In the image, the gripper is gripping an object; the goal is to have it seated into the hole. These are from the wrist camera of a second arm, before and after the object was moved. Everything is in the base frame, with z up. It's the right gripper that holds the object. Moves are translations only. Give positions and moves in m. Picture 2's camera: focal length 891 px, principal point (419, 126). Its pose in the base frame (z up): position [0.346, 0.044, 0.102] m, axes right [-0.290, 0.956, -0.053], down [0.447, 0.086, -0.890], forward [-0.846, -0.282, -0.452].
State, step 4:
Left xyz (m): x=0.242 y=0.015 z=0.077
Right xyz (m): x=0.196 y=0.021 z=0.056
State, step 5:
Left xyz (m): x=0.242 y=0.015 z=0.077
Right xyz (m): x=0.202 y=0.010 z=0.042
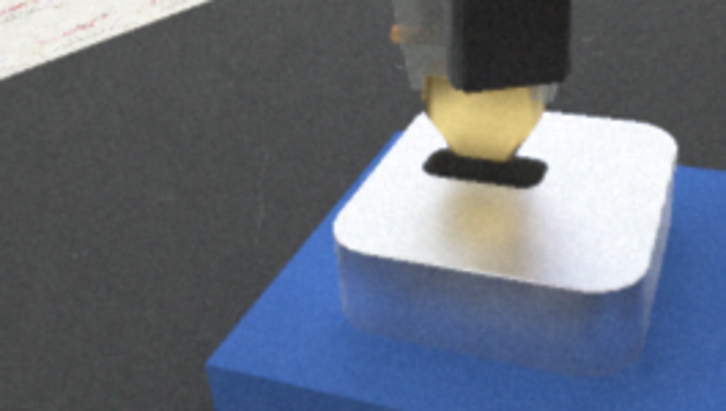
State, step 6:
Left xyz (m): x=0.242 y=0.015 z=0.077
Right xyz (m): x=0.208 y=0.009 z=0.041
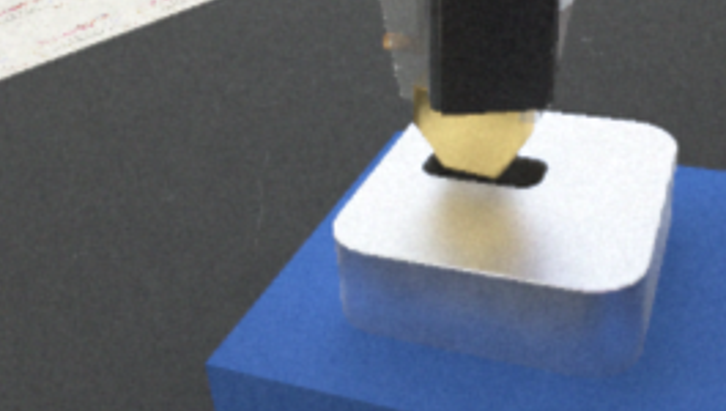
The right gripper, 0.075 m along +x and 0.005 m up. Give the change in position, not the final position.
x=0.075 y=0.000 z=0.005
